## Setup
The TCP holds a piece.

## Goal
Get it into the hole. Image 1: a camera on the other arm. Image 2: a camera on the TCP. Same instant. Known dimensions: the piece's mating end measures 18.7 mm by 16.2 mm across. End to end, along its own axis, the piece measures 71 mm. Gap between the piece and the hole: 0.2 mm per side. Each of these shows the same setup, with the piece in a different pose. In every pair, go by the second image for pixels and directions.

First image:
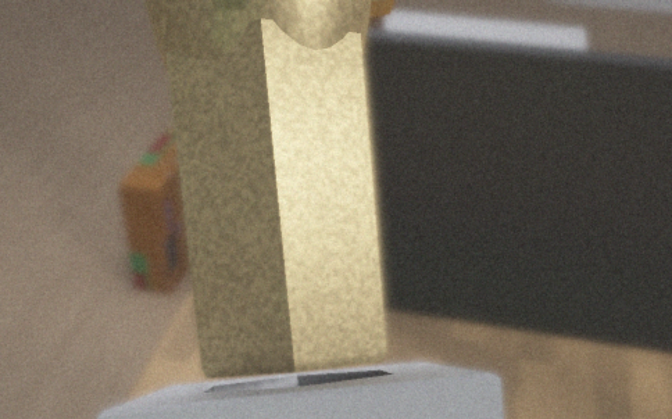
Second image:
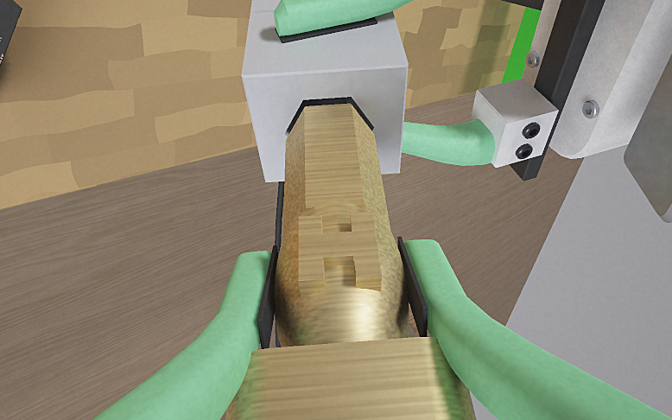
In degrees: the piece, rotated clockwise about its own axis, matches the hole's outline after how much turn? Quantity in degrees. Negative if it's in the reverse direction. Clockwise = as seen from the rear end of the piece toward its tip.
0
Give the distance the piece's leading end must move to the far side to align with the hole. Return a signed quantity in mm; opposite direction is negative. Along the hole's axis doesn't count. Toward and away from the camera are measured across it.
-0.1
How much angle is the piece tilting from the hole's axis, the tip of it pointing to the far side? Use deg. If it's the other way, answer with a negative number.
0
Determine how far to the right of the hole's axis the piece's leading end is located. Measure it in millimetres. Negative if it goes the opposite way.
0.0
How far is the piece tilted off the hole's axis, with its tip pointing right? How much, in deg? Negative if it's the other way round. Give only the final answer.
0
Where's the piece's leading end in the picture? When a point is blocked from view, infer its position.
(329, 134)

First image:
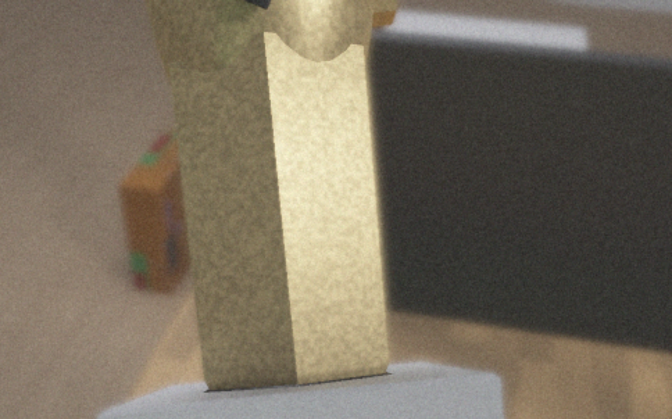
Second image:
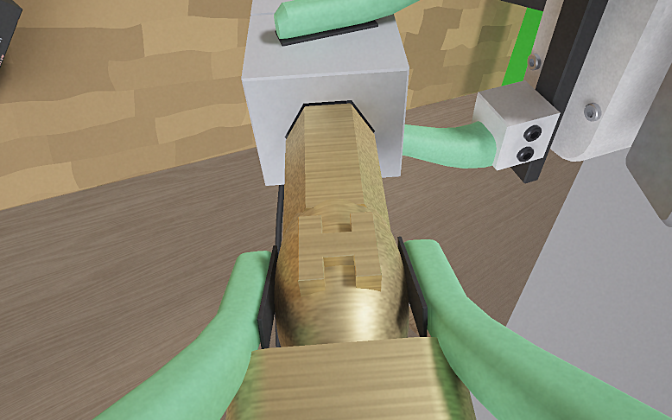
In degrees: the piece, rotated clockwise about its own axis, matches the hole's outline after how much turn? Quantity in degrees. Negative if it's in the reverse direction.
0
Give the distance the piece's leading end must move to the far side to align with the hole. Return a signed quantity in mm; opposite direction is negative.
0.0
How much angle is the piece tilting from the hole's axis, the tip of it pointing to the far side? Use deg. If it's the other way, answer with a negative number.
0
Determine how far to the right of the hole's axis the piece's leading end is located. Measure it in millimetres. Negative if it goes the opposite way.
0.0
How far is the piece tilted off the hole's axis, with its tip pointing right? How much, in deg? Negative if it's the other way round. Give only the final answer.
0
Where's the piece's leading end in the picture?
(329, 134)

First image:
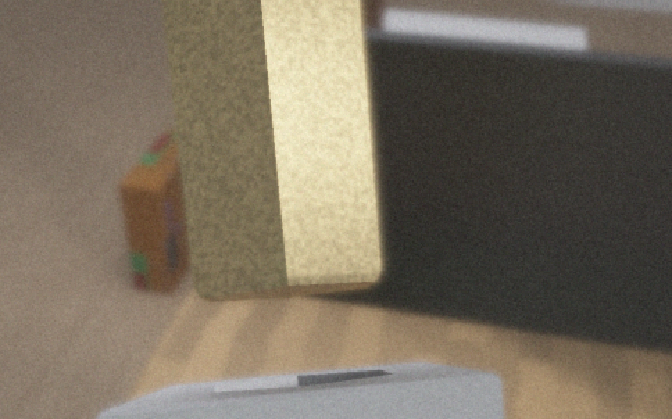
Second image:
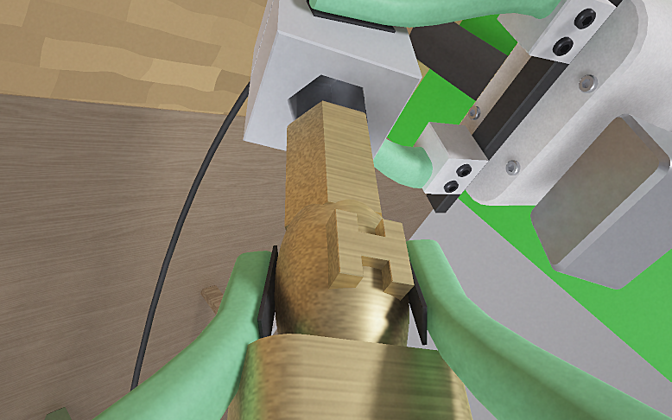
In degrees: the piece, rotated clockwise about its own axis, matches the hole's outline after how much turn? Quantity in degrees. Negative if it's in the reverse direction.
0
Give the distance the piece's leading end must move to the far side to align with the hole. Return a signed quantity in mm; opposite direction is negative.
0.0
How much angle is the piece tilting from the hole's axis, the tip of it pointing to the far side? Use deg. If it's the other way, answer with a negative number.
0
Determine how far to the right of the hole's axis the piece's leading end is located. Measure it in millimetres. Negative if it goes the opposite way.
-0.1
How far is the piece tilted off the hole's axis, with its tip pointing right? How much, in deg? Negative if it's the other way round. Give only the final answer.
0
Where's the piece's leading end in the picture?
(329, 134)
